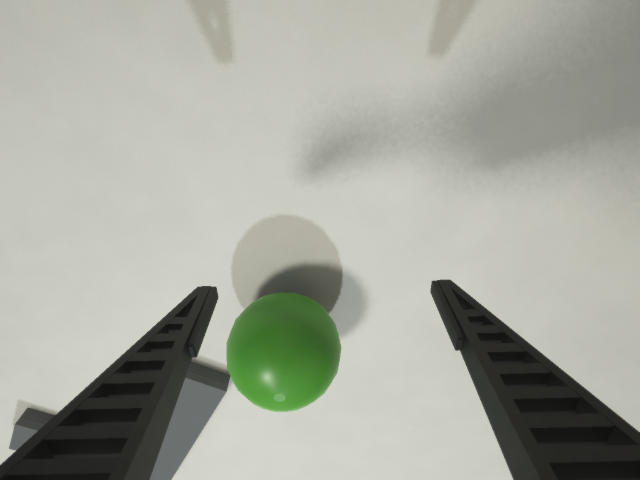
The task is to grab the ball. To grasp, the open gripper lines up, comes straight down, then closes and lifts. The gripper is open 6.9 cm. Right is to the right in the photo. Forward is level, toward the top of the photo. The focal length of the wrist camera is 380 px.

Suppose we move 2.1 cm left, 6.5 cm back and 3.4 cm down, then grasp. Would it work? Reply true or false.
true

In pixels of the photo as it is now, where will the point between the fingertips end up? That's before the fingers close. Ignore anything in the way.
(278, 356)

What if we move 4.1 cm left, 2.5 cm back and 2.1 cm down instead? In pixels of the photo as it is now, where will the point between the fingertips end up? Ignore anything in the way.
(221, 307)

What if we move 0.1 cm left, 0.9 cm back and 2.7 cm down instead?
(319, 266)
